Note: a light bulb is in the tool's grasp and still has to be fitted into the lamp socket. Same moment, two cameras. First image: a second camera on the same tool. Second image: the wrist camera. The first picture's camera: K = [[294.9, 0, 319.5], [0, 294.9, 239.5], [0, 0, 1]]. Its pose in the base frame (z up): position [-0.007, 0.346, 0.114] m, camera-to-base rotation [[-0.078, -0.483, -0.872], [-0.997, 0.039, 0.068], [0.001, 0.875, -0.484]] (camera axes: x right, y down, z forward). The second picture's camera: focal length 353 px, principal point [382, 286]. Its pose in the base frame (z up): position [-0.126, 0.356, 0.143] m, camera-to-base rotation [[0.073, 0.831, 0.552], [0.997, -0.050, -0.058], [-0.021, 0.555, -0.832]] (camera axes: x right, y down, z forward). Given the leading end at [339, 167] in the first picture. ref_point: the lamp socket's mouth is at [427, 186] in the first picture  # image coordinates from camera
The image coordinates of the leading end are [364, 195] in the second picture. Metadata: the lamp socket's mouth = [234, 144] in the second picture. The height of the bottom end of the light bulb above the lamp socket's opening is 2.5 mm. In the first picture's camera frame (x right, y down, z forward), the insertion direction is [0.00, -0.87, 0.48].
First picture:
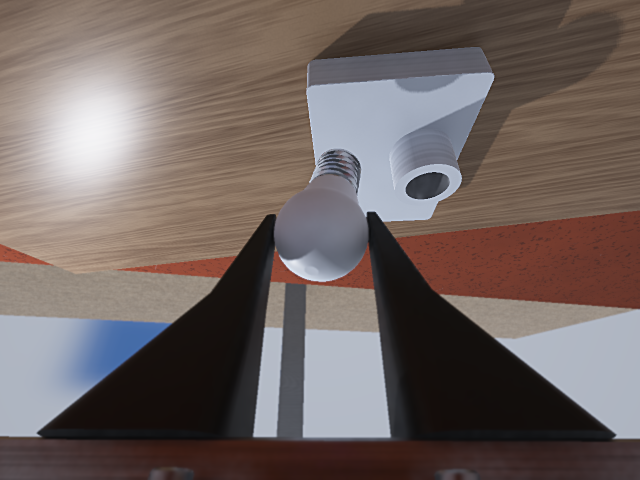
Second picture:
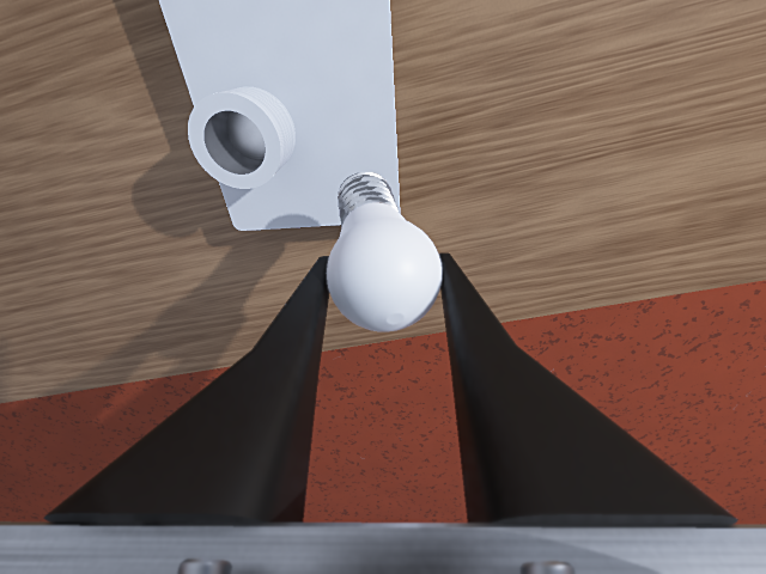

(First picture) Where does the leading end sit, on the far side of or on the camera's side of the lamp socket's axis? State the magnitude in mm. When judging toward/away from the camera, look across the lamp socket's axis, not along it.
camera's side, 24.0 mm
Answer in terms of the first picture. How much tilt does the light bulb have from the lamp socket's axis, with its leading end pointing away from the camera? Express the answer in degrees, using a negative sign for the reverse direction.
16.1
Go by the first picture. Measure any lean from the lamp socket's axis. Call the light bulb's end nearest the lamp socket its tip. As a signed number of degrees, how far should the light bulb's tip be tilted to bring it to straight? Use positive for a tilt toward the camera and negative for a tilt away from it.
+16.1°
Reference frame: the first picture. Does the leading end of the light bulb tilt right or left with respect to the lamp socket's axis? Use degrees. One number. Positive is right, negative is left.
7.0
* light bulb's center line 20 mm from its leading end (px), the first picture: [329, 202]
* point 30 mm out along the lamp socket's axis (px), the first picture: [441, 250]
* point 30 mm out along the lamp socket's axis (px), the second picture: [185, 173]
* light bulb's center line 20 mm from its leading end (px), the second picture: [374, 236]
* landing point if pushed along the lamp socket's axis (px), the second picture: [364, 192]
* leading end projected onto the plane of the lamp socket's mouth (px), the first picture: [338, 162]
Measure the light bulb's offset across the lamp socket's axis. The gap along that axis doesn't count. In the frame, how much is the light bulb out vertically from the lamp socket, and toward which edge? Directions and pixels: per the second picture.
14.2 mm, toward the bottom edge
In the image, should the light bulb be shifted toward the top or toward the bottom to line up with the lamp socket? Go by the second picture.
Toward the top
